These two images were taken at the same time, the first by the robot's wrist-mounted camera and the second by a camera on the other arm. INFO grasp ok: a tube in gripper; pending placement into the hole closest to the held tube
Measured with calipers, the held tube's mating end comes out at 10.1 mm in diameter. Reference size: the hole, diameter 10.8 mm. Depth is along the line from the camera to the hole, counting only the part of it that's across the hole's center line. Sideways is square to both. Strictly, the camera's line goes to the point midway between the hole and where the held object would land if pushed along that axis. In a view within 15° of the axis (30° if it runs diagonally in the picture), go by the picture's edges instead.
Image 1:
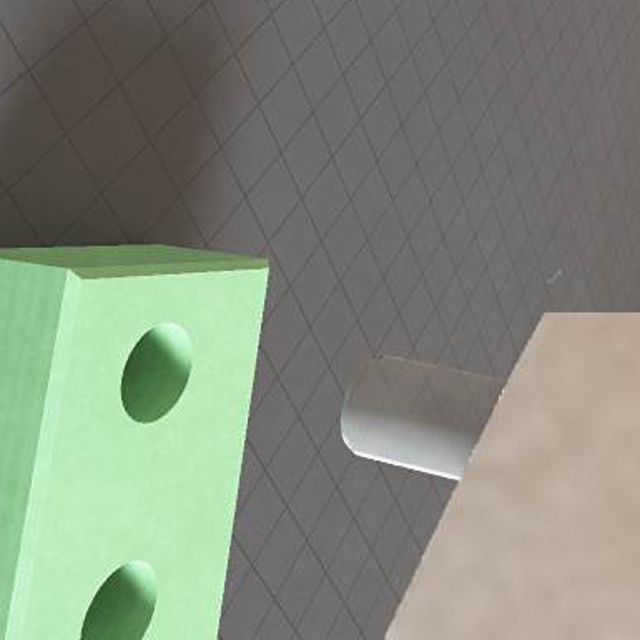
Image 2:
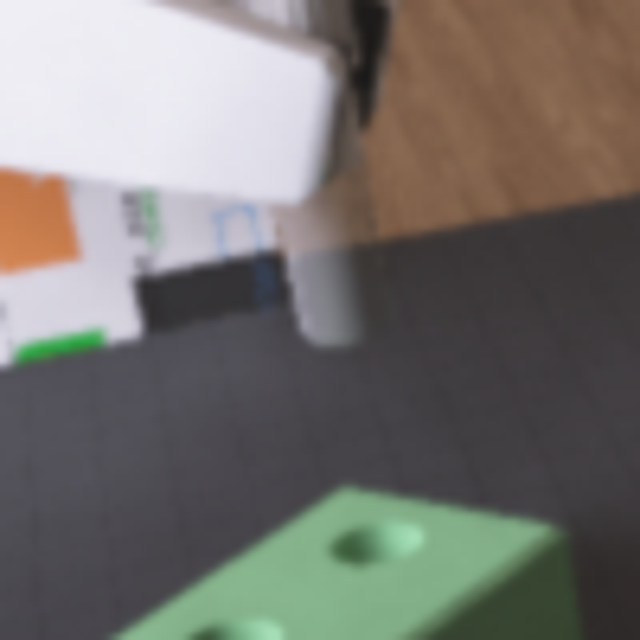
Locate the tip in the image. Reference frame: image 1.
x=366, y=402
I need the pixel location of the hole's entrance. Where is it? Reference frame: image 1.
x=157, y=372
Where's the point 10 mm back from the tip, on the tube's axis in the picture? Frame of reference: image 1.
x=450, y=422
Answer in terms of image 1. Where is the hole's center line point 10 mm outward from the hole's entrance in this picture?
x=230, y=385
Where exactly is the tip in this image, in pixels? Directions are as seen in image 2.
x=349, y=328
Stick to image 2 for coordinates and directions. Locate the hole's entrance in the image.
x=375, y=543
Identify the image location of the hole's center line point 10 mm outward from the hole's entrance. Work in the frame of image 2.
x=361, y=463
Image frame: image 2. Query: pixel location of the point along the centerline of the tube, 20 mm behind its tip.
x=316, y=156
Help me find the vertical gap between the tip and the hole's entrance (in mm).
26.3
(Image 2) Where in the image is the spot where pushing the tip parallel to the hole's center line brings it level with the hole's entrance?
x=387, y=543
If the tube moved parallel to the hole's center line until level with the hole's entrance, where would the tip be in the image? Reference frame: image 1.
x=167, y=367
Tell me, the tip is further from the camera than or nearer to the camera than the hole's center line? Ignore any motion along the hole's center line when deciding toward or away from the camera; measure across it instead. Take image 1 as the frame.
Further
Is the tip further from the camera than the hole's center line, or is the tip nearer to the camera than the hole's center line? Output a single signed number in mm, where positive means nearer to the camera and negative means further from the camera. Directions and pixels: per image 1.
-1.3
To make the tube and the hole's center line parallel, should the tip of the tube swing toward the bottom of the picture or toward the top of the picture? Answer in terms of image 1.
Down
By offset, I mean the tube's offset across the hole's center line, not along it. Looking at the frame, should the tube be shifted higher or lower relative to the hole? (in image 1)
Lower
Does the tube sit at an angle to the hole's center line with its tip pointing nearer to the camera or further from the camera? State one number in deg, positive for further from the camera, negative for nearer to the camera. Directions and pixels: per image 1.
-1
